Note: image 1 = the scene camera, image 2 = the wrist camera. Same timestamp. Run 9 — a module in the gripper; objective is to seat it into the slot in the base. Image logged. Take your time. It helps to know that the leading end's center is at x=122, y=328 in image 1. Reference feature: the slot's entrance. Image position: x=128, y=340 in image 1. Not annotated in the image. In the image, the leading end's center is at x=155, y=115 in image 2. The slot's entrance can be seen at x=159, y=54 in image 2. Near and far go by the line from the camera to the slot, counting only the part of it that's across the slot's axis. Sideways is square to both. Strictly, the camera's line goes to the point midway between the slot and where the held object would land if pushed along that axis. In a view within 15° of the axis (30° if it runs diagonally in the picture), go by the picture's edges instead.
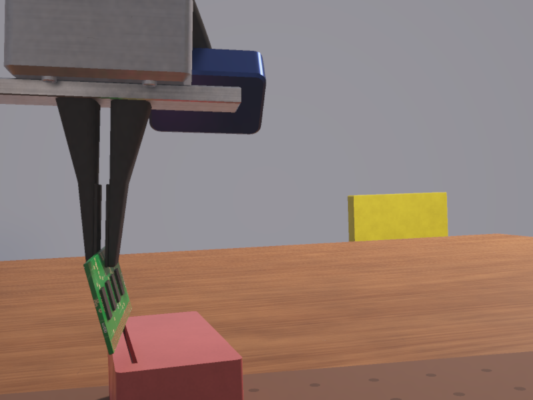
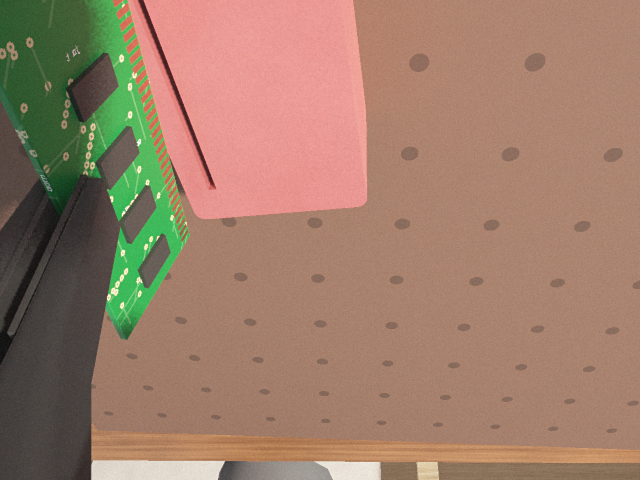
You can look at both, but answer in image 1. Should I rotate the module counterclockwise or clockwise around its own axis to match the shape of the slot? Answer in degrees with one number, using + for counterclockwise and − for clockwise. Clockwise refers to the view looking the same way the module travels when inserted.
+9
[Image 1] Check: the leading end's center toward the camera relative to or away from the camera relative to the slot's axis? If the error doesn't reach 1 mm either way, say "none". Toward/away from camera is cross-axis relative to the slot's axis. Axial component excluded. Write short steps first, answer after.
Image 1: leading end at x=122, y=328, slot at x=128, y=340
Image 2: leading end at x=155, y=115, slot at x=159, y=54
Let g be the gap along the axis, d the offset away from image 1's camera, and s the offset to the right in image 1
s ≈ -2.0 mm
In image 1 it looks 4.6 mm out along the axis: 0.97 g + 0.22 d = 4.6
In image 2 it looks 10.5 mm out along the axis: 0.55 g - 0.64 d - 0.54 s = 10.5
Solving: g = 6.8 mm, d = -8.9 mm
Answer: toward
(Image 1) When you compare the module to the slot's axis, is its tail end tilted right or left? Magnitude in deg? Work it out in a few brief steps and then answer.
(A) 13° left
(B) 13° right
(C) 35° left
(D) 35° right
Leading end at x=122, y=328
30 mm back along its center line: x=100, y=251
If it were straight, that would be at x=119, y=248
The difference has a component of 19.0 px left
At about 2.77 px/mm, that's 19.0 / 2.77 = 6.9 mm
Its tail end leans asin(6.9 / 30) = 13° that way, so its leading end points right
Answer: A
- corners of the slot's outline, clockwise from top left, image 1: x=120, y=324, x=125, y=323, x=137, y=362, x=131, y=363
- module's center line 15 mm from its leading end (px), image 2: x=115, y=164
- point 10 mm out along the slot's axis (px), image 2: x=145, y=82
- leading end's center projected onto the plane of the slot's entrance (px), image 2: x=163, y=96
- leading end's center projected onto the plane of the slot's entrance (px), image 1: x=122, y=346
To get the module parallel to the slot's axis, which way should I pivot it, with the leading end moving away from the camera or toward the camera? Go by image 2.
away
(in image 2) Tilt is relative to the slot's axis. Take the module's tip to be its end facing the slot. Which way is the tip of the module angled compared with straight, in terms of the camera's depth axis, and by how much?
Toward the camera, 9°
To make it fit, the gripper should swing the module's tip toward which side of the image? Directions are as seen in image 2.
Left
